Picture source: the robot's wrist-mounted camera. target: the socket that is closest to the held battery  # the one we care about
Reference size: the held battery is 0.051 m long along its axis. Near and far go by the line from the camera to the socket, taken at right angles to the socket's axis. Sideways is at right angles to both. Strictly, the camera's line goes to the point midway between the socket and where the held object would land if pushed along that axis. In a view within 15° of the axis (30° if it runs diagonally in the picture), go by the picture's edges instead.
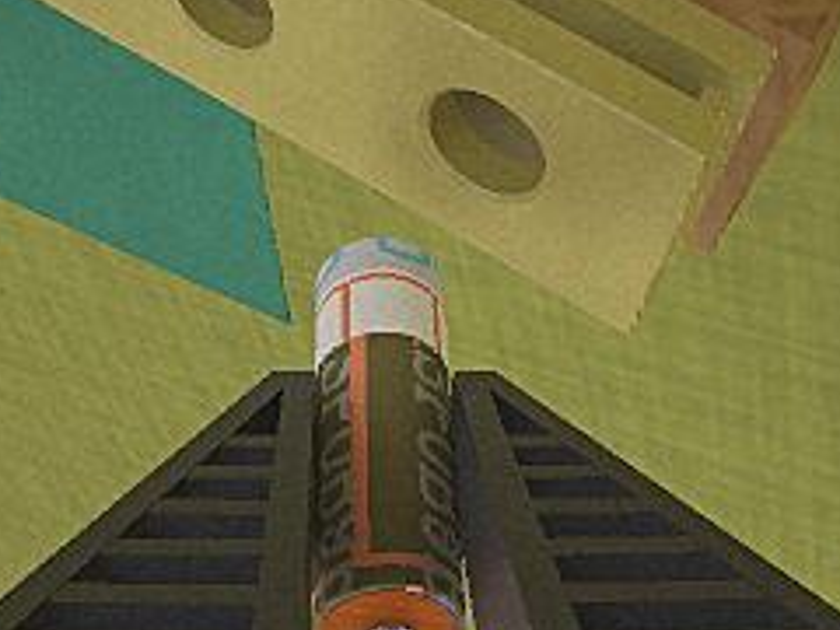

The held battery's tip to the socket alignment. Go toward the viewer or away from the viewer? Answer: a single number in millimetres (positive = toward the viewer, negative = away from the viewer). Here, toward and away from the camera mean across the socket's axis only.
+10
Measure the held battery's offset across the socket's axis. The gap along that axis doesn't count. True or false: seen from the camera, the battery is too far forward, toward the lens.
False
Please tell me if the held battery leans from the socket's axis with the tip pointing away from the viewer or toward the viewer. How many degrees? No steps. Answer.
Away, 26°
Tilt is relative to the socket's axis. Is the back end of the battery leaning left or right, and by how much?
Right, 24°
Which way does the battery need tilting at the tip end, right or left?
Right
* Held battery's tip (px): (379, 283)
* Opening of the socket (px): (482, 147)
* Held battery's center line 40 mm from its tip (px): (387, 552)
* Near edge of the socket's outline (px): (508, 114)
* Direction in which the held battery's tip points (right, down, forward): [0.00, -0.67, 0.74]
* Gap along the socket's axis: 17 mm
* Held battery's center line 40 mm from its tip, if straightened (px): (174, 545)
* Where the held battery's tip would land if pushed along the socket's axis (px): (452, 190)
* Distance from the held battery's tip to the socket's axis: 10 mm
